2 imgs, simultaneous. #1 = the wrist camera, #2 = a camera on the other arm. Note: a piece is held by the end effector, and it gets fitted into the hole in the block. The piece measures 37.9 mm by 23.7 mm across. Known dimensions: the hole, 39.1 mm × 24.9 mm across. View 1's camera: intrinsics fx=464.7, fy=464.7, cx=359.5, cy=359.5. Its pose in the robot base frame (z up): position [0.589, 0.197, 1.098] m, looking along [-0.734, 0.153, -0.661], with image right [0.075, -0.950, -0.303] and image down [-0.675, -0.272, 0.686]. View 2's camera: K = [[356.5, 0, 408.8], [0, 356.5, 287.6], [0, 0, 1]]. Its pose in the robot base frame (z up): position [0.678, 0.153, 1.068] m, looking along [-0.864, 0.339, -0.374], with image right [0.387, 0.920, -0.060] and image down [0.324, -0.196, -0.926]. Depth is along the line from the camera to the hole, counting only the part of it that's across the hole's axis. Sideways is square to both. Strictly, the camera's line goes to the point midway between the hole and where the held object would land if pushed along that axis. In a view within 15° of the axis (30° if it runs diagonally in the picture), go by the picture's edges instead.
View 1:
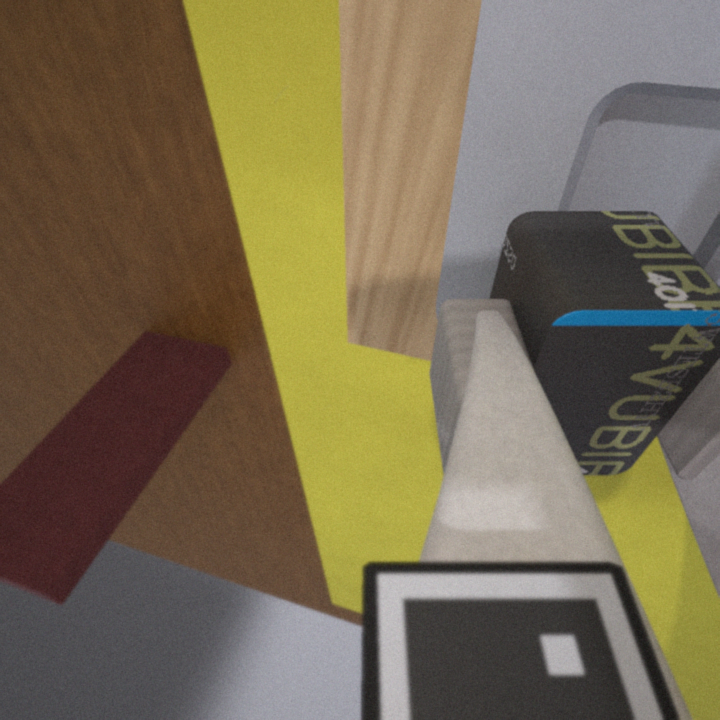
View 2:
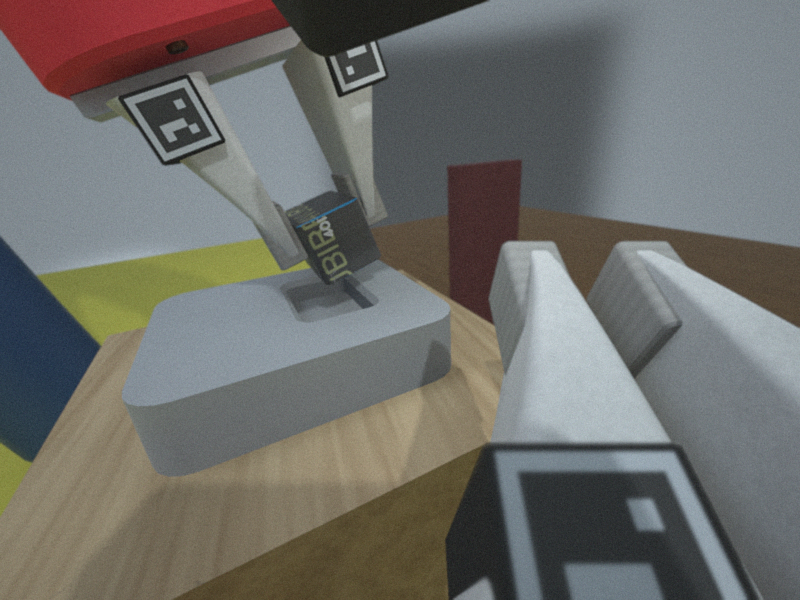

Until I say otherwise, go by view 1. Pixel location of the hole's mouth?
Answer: [644, 231]

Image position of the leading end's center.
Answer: [552, 307]

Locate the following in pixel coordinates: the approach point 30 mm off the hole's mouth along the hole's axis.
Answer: [668, 351]

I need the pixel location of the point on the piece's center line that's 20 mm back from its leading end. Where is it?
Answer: [589, 391]

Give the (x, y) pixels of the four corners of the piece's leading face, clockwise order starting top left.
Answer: [511, 210], [667, 210], [581, 376], [469, 376]

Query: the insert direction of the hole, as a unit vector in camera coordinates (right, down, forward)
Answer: [0.30, -0.69, 0.66]

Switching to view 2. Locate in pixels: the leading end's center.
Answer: [341, 259]

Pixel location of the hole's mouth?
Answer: [326, 293]

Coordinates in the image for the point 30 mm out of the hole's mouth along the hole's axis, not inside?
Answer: [313, 213]

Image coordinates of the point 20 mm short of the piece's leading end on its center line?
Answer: [319, 214]

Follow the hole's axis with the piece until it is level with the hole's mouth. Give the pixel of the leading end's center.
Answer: [343, 277]

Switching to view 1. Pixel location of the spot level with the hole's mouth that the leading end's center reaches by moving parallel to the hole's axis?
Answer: [553, 282]

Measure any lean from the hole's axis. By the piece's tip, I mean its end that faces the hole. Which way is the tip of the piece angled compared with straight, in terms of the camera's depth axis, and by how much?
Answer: Toward the camera, 7.0°

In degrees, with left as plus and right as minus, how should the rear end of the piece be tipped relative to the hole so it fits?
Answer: +16.2°

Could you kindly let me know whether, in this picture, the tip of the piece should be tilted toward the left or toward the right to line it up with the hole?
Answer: The tip should be tilted toward the right.

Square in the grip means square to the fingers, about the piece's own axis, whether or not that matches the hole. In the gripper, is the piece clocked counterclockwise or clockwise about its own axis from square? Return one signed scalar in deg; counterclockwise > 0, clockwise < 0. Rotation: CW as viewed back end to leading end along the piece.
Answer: 0.0

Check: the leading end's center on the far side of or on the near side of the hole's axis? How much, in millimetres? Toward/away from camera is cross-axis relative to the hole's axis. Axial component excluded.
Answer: Far side, 8.0 mm

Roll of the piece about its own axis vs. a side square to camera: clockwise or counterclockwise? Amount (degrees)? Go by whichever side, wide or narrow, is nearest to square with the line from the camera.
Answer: Clockwise, 32.7 degrees

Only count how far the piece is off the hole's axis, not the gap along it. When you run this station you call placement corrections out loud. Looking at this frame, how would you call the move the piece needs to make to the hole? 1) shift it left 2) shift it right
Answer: 2

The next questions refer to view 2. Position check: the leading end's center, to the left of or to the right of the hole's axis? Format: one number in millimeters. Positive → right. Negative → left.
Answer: 7.6

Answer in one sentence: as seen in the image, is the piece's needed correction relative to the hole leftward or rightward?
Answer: Its needed correction is leftward.

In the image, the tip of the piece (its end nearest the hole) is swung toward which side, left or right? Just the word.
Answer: right

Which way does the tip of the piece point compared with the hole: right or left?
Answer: Right

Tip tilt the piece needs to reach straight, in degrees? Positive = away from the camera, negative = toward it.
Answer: -4.0°

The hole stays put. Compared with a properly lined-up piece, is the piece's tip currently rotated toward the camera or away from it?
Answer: The tip is rotated 4.0° away from the camera.
